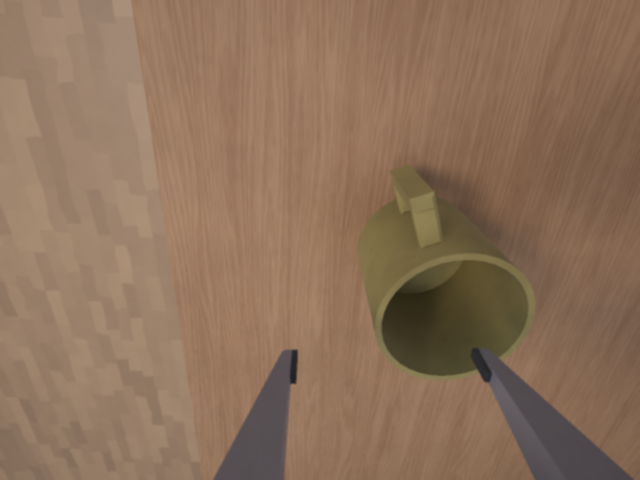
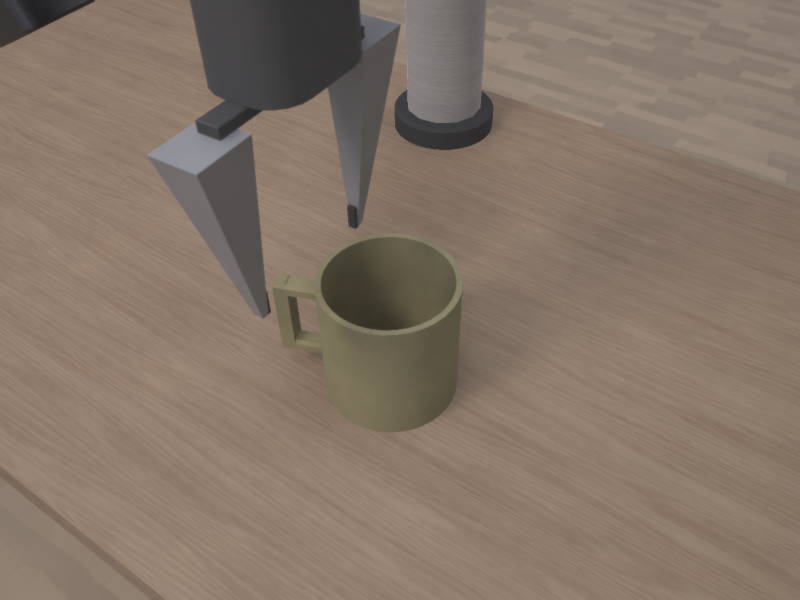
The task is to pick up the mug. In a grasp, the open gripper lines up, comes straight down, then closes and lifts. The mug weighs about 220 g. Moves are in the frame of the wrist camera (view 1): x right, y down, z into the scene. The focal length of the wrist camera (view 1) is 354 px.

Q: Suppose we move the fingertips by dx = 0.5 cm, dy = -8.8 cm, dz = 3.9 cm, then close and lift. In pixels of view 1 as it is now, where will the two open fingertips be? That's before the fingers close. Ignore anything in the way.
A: (311, 160) and (447, 159)

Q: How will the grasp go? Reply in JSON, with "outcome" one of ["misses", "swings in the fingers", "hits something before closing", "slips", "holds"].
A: {"outcome": "misses"}

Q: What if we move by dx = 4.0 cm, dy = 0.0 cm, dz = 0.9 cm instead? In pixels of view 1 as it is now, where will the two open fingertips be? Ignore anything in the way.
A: (390, 346) and (553, 345)

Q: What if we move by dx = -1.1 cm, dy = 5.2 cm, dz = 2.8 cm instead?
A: (278, 441) and (423, 439)
